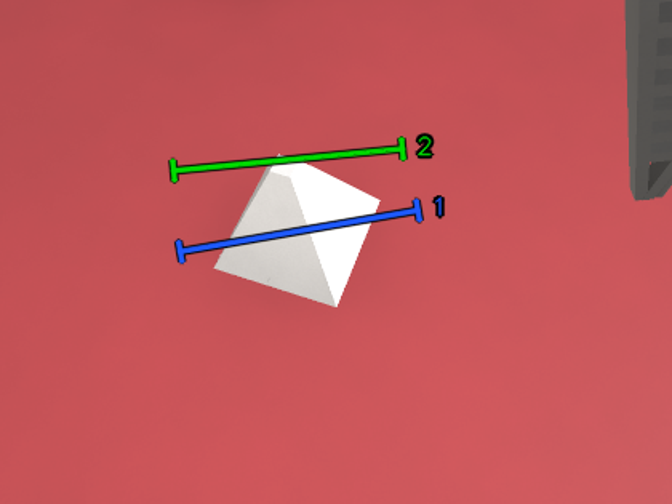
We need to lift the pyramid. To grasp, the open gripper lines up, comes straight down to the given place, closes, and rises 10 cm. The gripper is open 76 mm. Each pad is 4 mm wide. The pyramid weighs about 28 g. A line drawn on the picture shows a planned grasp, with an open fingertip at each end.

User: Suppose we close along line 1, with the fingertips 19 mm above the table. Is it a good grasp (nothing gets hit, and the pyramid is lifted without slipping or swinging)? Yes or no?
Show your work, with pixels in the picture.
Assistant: Open fingertips: (180, 251) and (417, 210)
Way in: clear.
The fingers overlap it by 13 mm from their tips.
They meet a corner or a slope.
That's too steep for friction to hold.
Answer: No
